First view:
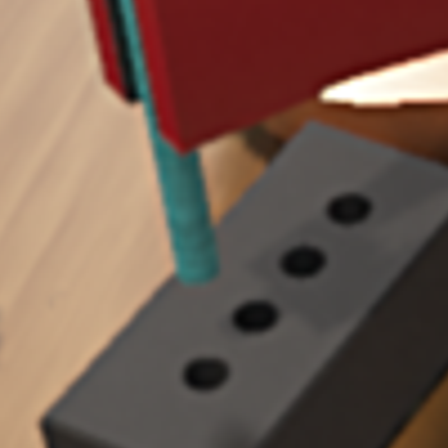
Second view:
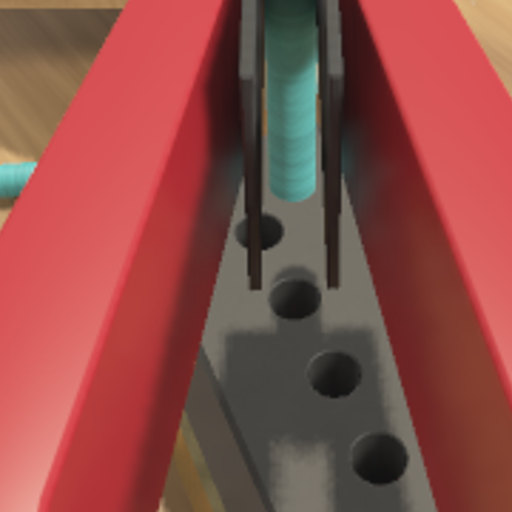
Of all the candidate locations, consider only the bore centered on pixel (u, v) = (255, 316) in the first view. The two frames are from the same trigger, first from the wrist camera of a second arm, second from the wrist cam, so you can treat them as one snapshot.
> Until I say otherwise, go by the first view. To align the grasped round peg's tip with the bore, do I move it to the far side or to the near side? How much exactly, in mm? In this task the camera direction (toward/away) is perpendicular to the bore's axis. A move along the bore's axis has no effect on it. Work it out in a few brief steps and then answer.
The first view: leading end at (198, 269), bore at (255, 316)
The second view: leading end at (292, 183), bore at (294, 298)
Let g be the gap along the axis, d the offset away from the first view's camera, and s the offset to the right in the first view
s ≈ -5.3 mm
In the first view it looks 5.9 mm out along the axis: 0.72 g + 0.69 d + 0.01 s = 5.9
In the second view it looks 11.4 mm out along the axis: 0.62 g - 0.35 d - 0.7 s = 11.4
Solving: g = 10.9 mm, d = -2.7 mm
Answer: Far side, 2.7 mm
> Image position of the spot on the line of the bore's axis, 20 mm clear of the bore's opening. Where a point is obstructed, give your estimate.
(232, 178)
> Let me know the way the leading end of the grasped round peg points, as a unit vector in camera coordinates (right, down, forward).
[0.06, 0.59, 0.80]
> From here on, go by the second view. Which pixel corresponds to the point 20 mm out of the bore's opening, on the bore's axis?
(292, 162)
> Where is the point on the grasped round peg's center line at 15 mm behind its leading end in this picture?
(291, 74)
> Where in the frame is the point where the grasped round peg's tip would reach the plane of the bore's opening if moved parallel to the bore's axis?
(293, 253)
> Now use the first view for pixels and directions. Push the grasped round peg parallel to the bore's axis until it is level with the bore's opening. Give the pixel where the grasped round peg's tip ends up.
(211, 341)
